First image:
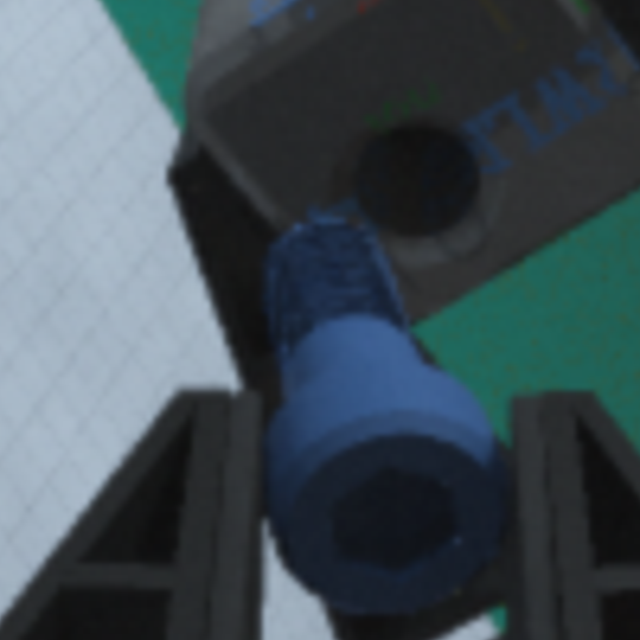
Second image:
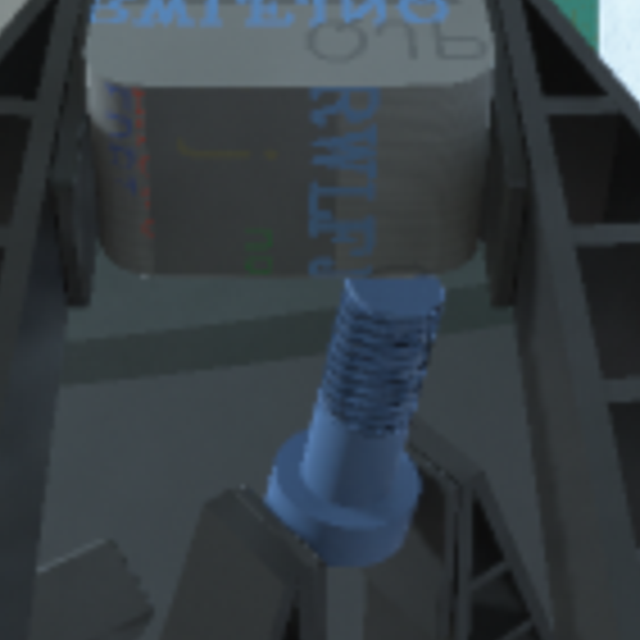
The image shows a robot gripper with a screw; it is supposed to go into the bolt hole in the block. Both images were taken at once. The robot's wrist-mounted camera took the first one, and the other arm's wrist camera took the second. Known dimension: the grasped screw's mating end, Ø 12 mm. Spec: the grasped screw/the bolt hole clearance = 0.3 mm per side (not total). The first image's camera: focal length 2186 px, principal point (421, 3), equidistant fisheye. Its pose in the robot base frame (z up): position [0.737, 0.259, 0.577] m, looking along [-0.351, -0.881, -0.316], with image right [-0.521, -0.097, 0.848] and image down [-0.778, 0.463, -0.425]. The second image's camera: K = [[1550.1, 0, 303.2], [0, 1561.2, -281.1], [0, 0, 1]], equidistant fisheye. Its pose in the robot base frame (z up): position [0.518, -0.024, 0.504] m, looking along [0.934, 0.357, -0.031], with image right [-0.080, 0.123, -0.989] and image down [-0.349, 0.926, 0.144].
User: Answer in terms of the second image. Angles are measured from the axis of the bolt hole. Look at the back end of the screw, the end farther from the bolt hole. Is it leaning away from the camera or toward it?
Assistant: Toward it

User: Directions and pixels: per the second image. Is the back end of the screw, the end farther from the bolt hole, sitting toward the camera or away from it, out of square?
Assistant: Toward the camera

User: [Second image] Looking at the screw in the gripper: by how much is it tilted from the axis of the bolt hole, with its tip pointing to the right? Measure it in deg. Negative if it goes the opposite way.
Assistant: 9

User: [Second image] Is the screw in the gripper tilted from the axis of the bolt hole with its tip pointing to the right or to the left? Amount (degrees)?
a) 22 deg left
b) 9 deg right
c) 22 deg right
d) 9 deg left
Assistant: b

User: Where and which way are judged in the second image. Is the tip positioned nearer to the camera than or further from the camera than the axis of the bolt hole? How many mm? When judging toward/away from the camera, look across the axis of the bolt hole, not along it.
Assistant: further, 5.2 mm

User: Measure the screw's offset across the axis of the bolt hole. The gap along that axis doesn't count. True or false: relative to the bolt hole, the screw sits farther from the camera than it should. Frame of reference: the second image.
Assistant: True
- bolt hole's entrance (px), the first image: (416, 191)
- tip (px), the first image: (324, 275)
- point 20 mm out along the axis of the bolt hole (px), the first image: (418, 300)
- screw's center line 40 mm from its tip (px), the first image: (394, 521)
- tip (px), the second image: (396, 285)
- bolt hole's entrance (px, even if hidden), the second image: (338, 207)
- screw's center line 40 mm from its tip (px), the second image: (335, 519)
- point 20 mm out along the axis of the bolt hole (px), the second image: (335, 342)
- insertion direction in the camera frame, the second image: [0.00, -0.94, -0.35]
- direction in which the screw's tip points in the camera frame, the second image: [0.16, -0.94, -0.30]
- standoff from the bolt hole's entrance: 15.5 mm
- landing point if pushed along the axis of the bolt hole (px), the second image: (401, 179)
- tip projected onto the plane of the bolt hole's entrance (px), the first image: (328, 193)

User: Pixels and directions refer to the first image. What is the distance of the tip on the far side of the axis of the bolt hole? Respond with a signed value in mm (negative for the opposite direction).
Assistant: 0.4
